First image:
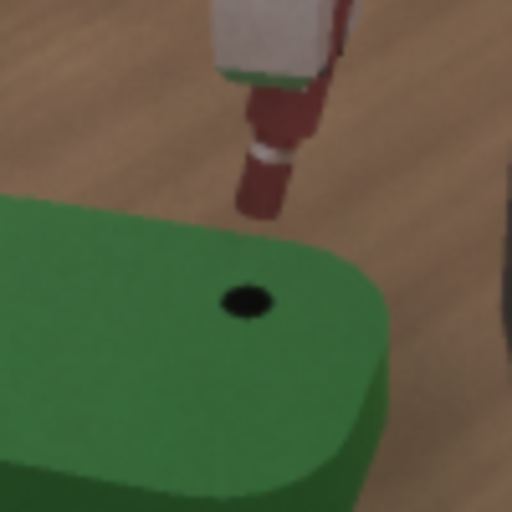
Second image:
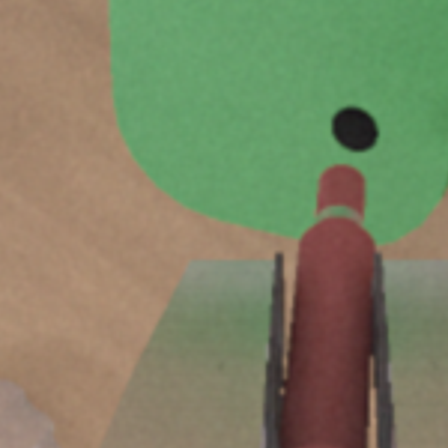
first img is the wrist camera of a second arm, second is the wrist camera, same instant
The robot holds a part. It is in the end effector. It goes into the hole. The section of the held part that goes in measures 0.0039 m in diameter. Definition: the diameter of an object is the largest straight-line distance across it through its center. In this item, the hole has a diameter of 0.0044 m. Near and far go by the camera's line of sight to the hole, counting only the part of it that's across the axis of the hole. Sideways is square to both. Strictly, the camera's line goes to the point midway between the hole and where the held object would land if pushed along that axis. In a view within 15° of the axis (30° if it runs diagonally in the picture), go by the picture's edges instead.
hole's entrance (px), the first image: (247, 301)
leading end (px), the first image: (256, 210)
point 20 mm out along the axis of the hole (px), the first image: (240, 107)
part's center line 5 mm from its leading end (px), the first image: (271, 156)
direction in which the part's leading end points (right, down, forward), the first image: [-0.23, 0.91, 0.35]
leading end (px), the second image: (342, 181)
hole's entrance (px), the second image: (354, 129)
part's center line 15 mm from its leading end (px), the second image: (332, 314)
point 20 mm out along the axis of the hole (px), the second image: (267, 240)
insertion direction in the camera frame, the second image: [0.34, -0.46, 0.82]
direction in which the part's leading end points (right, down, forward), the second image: [0.05, -0.66, 0.75]
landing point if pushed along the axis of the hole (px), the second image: (374, 138)
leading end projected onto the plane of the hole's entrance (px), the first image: (258, 289)
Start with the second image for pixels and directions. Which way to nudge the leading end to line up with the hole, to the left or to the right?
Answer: left
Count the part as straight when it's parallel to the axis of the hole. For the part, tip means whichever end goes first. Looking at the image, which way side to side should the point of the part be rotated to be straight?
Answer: Right
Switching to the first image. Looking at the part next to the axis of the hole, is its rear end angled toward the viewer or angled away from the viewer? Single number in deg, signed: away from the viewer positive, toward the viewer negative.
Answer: 13
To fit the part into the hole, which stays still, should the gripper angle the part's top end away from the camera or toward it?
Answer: Angle the top end 13 degrees toward the camera.
